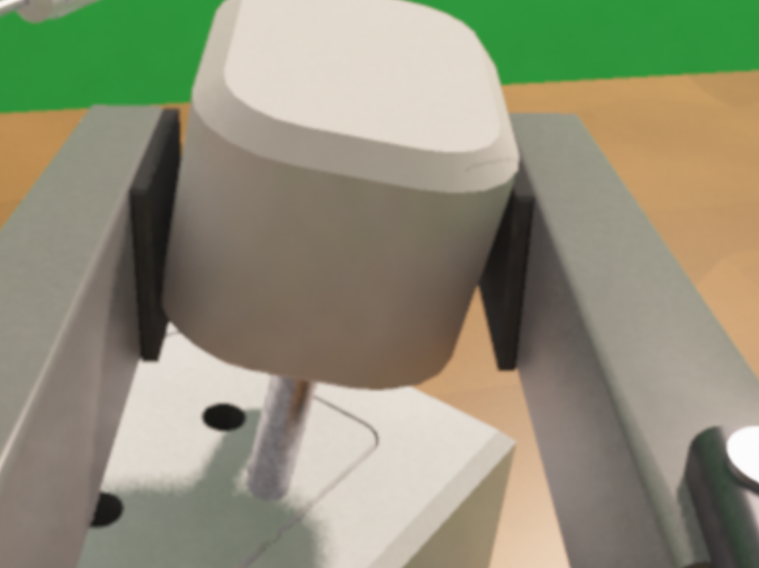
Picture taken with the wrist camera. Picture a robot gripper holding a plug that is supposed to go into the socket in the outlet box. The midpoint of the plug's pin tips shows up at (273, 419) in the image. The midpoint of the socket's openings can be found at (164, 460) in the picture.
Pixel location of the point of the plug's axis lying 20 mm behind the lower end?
(310, 267)
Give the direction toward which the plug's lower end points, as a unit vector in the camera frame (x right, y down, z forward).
[-0.19, 0.84, 0.52]
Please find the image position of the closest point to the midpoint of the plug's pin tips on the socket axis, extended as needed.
(165, 427)
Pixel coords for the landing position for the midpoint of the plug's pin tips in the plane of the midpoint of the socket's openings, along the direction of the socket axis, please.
(270, 451)
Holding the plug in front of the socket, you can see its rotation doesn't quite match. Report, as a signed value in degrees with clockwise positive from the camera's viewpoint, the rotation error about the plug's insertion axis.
-35 degrees
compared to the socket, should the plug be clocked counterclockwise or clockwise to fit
clockwise
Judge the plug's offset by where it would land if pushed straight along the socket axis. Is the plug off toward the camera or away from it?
away
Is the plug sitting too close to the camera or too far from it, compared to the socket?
Too far
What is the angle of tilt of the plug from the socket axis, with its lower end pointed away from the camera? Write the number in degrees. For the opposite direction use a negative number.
4
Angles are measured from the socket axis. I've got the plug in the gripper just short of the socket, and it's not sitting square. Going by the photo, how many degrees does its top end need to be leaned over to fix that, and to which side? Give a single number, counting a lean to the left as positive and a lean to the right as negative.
7°
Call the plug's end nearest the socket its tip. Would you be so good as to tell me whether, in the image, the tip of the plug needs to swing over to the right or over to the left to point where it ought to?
It needs to swing 7° over to the right.
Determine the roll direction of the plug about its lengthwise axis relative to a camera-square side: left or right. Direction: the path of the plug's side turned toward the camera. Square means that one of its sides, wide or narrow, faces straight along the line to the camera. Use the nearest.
Right
